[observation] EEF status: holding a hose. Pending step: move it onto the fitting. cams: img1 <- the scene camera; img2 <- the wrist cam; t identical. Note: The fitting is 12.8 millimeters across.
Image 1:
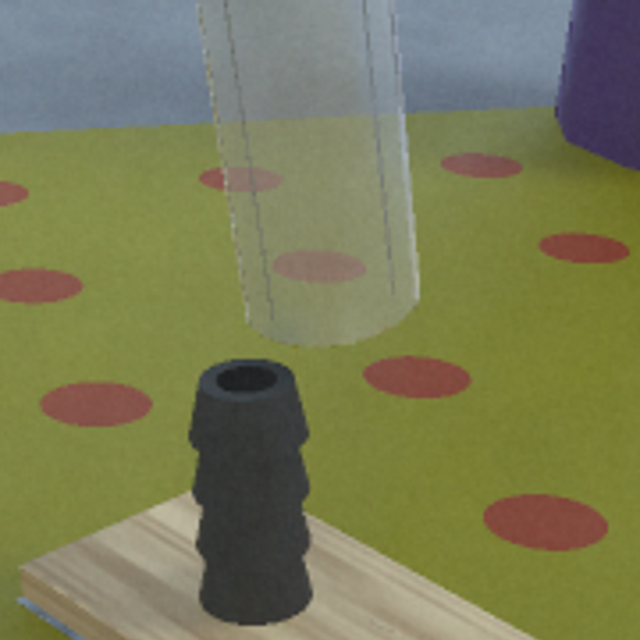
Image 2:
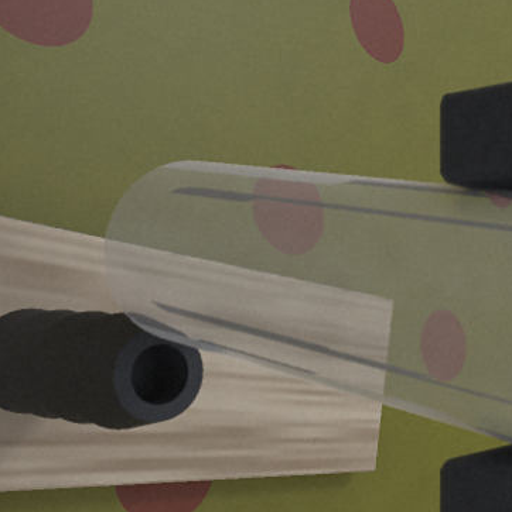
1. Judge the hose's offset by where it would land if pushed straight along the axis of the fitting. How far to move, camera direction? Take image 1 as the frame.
9 mm toward the camera.

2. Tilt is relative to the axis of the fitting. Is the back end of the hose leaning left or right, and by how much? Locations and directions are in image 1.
Left, 6°

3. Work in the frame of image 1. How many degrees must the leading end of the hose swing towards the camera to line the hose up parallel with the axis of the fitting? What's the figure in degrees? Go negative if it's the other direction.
5

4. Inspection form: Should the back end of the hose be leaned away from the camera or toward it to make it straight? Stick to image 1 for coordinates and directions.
The back end should be leaned 5° away from the camera.

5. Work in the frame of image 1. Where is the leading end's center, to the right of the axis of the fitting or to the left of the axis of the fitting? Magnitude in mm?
Right, 9 mm

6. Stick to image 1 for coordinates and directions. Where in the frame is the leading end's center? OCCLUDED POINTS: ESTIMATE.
(332, 302)

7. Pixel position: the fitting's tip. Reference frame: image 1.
(246, 379)

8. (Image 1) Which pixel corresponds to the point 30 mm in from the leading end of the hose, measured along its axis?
(296, 15)

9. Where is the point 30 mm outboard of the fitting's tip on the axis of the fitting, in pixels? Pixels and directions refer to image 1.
(233, 81)

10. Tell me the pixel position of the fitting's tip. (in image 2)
(160, 374)

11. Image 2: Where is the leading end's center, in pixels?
(193, 252)

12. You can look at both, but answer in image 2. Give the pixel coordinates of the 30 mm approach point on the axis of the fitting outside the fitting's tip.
(372, 396)

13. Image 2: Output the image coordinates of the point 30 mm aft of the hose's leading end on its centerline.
(410, 294)

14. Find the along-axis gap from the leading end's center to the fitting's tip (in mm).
4 mm

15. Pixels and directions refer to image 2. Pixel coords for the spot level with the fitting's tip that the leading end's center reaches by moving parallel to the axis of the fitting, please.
(169, 252)

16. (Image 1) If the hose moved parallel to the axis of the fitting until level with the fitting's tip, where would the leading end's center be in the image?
(333, 339)

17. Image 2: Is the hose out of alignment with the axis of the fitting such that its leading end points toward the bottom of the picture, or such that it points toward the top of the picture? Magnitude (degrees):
Up, 8°

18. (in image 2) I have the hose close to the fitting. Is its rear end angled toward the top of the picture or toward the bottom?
Bottom
